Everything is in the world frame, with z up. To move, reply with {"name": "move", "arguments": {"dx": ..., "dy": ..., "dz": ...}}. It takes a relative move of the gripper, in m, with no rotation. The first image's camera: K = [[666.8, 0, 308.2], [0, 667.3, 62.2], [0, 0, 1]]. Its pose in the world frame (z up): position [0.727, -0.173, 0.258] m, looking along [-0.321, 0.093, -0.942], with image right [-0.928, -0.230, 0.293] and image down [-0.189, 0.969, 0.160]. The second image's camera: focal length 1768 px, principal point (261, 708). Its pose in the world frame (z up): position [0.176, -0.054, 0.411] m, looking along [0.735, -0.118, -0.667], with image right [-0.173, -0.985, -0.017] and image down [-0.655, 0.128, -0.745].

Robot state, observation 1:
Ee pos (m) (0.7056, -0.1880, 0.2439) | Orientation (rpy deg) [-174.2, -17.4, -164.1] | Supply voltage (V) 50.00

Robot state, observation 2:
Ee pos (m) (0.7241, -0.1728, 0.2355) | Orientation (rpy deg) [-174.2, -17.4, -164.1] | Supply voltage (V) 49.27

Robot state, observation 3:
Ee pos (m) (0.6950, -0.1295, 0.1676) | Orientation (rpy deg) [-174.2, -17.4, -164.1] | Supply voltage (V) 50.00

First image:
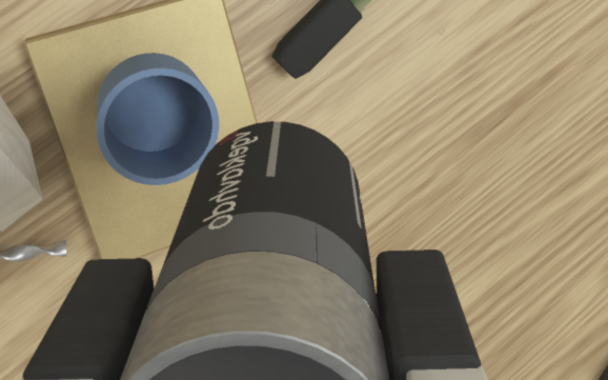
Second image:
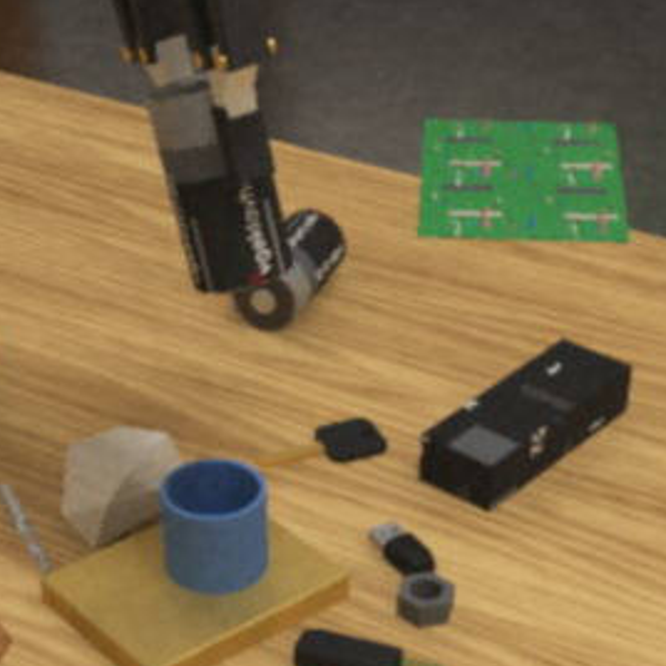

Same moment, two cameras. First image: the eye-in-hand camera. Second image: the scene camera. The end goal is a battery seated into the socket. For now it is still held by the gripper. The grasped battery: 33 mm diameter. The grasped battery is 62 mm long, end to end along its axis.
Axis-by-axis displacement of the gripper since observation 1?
(-0.0106, 0.0585, -0.0763)
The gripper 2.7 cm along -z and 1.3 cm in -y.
{"name": "move", "arguments": {"dx": 0.0000, "dy": -0.0130, "dz": -0.0270}}
